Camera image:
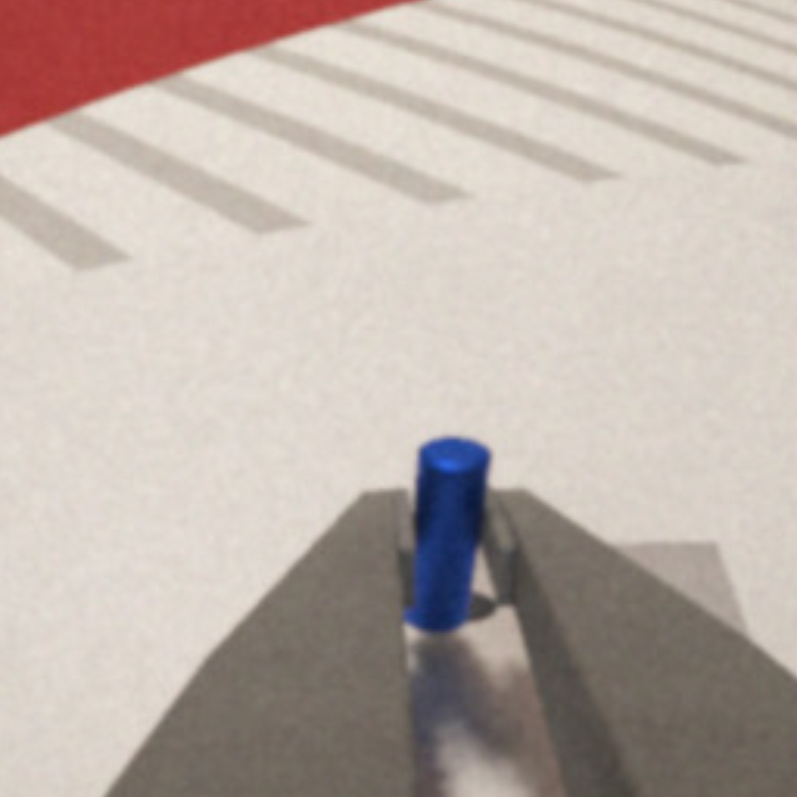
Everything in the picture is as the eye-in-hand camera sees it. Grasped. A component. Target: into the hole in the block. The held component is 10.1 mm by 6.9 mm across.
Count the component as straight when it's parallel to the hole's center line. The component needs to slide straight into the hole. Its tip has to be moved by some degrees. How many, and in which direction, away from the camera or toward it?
3 degrees, toward the camera.
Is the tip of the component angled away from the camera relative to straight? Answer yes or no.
yes
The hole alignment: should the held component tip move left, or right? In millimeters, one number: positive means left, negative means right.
-4.3
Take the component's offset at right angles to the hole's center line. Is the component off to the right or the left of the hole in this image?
The left
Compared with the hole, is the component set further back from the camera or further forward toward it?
Further forward
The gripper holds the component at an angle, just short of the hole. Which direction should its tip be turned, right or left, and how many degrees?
Right, 3 degrees
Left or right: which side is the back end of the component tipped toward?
Right
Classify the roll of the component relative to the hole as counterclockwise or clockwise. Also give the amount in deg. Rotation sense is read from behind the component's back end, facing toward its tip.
0°
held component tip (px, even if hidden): (434, 619)
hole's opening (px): (463, 606)
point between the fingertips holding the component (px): (443, 512)
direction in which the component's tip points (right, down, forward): [-0.03, 0.75, 0.66]
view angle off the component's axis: 42°
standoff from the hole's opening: 3.5 mm
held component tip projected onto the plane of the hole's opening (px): (434, 635)
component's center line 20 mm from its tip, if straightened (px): (439, 519)
